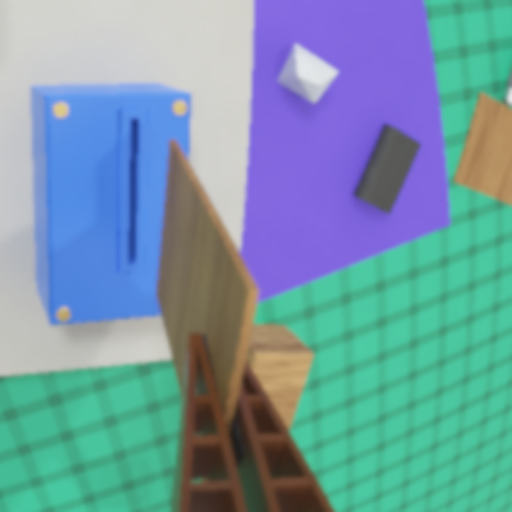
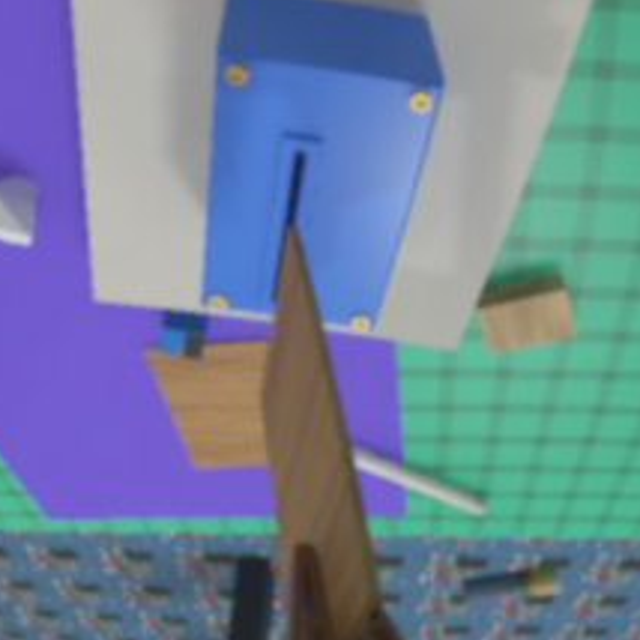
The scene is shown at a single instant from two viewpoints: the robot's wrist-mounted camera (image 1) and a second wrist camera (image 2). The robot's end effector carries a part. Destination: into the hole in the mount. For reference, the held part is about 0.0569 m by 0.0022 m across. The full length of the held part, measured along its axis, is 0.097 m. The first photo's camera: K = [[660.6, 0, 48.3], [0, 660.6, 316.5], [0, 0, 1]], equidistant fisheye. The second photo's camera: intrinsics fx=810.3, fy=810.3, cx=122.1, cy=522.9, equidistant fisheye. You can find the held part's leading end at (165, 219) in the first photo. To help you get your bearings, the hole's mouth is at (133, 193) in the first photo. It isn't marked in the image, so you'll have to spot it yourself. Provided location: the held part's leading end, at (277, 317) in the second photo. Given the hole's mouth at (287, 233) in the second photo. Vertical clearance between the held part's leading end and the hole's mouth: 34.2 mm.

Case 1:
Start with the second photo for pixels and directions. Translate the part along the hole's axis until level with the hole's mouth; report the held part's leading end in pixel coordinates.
(282, 231)
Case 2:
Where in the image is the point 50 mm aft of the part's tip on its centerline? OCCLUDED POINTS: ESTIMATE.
(304, 469)
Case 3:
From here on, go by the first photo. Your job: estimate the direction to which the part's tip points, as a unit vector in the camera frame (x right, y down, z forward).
[0.01, -0.53, 0.85]
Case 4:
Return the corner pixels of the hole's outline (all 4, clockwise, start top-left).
(130, 118), (138, 117), (135, 263), (127, 264)
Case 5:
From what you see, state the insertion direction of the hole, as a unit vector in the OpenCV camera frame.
[-0.15, -0.42, 0.89]
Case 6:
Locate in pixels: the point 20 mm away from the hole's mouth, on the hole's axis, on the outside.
(148, 207)
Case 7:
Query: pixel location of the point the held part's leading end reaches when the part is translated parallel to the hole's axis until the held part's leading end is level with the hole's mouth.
(137, 194)
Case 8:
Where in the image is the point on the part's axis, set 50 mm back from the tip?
(192, 294)
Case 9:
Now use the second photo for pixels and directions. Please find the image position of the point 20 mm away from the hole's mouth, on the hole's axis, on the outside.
(285, 281)
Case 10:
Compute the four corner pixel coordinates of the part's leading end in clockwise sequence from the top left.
(288, 225), (297, 226), (266, 394), (259, 394)
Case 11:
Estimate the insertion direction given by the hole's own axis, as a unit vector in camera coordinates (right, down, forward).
[0.17, -0.87, 0.47]
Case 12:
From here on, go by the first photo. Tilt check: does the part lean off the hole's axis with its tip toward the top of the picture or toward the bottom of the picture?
Up
